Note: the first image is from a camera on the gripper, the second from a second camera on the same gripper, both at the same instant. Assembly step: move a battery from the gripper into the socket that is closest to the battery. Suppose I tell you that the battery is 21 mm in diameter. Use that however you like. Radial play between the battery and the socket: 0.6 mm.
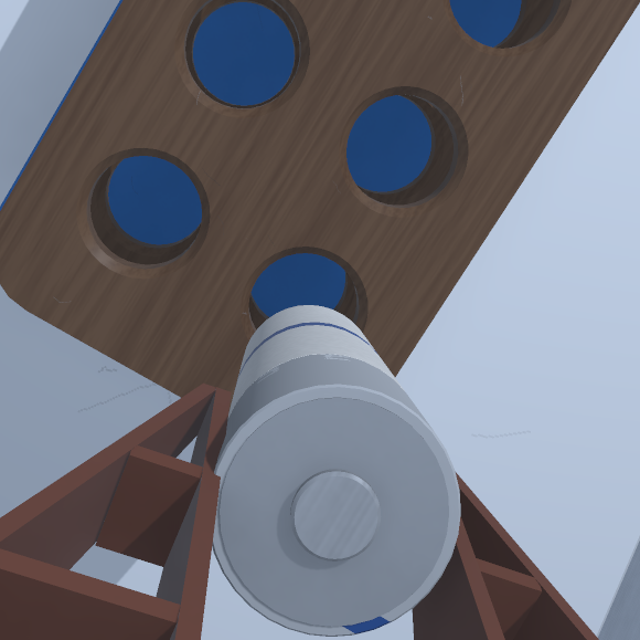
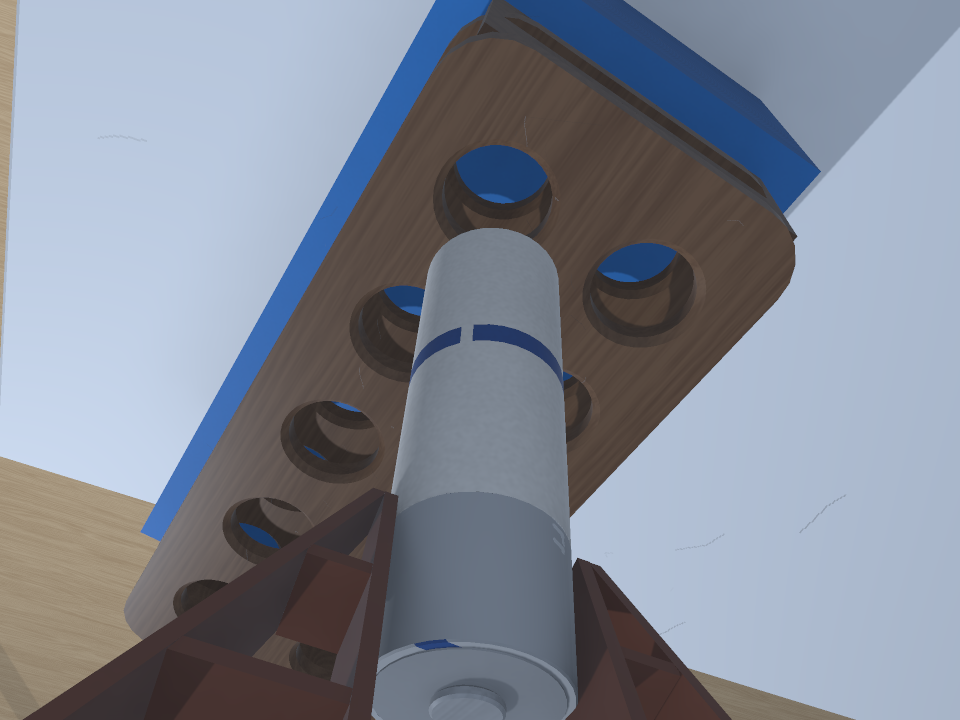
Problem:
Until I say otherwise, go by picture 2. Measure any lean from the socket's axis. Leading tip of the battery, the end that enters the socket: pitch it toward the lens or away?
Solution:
Away
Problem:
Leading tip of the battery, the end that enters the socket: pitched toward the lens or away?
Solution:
Toward the lens
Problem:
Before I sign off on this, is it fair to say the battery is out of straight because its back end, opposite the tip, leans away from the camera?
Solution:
Yes
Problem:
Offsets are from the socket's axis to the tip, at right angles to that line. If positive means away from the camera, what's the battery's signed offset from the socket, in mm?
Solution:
-1 mm
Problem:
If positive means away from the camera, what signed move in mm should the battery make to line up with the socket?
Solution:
+1 mm
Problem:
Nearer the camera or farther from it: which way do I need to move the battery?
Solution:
Farther from it.
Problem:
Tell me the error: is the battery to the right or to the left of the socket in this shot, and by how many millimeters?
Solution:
To the right, 1 millimeter
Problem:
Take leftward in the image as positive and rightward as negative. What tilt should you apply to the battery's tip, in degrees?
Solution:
-3°
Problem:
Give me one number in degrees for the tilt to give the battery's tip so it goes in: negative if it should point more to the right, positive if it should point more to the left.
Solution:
-3°
